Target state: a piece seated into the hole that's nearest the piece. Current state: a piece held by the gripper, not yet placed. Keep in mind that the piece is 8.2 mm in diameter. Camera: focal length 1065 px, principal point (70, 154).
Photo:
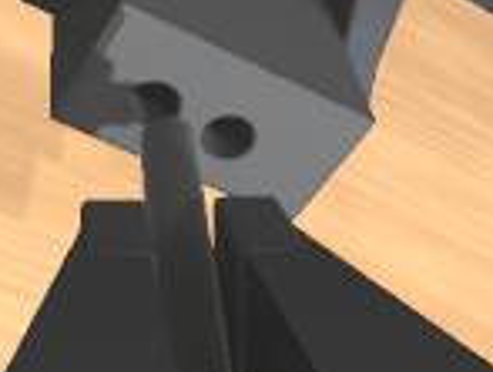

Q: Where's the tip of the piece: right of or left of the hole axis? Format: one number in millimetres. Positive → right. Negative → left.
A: 1.5
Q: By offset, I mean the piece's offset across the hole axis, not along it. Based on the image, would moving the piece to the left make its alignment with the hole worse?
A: No
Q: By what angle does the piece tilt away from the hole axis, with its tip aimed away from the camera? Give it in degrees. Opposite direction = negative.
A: 2
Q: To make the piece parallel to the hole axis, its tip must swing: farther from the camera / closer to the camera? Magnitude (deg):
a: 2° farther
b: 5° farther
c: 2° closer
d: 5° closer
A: c
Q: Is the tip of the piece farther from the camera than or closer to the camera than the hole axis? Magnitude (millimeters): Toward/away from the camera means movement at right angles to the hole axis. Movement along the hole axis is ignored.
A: Closer, 1.0 mm
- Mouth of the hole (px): (152, 106)
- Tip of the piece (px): (167, 139)
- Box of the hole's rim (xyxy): [125, 83, 179, 128]
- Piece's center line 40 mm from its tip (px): (188, 329)
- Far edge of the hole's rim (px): (155, 128)
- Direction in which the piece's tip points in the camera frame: [0.02, -0.56, 0.83]
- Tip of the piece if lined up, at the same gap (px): (157, 146)
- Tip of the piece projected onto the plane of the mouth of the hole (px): (162, 100)
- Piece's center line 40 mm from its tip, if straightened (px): (194, 339)
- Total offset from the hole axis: 1.8 mm
